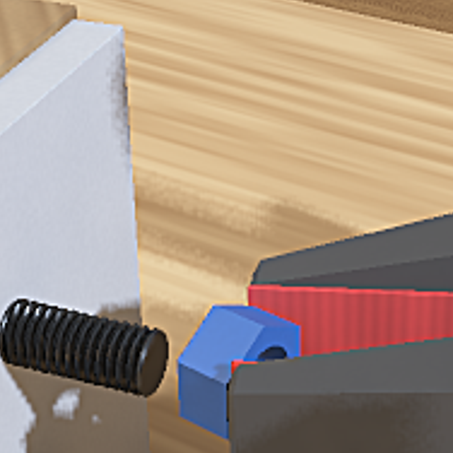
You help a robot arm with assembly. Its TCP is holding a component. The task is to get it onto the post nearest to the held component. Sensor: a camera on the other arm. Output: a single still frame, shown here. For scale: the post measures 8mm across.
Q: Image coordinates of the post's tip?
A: (155, 363)

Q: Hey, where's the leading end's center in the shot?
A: (214, 359)

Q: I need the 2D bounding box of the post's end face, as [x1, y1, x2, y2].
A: [140, 330, 169, 397]

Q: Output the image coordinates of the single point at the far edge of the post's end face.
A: (167, 366)

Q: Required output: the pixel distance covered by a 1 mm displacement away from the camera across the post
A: 3.3

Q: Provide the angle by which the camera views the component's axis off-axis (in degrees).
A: 59

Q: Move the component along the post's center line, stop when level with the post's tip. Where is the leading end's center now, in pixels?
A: (156, 346)

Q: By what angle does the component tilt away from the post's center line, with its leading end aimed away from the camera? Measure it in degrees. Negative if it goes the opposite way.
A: 12

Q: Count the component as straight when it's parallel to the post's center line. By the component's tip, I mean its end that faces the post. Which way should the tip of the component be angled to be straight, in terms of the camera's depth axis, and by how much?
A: Toward the camera, 12°

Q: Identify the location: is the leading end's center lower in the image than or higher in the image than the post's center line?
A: higher

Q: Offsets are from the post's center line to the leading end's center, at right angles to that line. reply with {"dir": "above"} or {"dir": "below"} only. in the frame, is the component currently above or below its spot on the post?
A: {"dir": "above"}
